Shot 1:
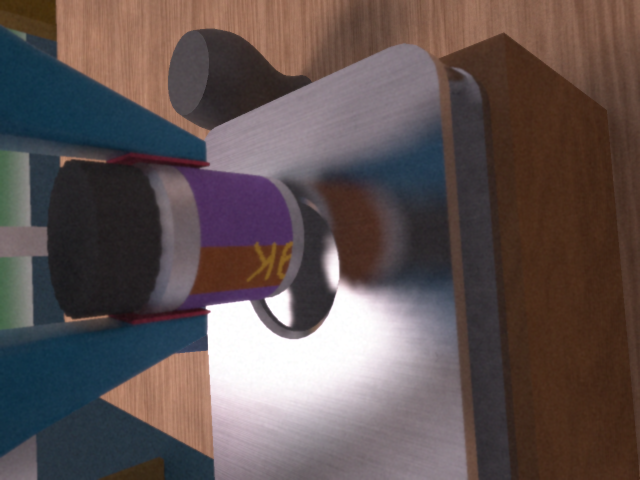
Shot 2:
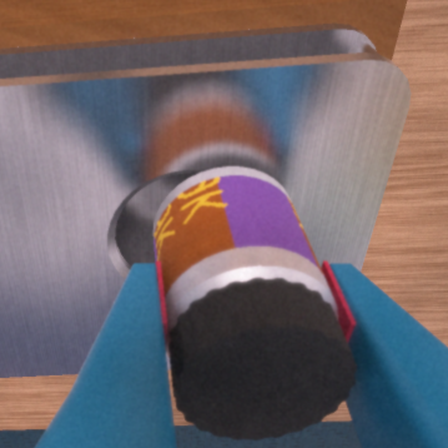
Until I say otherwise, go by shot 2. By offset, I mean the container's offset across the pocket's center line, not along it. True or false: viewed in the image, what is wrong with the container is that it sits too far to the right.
True
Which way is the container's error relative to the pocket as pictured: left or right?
Right
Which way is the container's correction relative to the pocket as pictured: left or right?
Left
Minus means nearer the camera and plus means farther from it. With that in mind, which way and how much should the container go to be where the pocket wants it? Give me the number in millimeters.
+3.4 mm
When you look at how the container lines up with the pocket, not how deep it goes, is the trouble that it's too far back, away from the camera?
No
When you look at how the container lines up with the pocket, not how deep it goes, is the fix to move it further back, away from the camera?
Yes
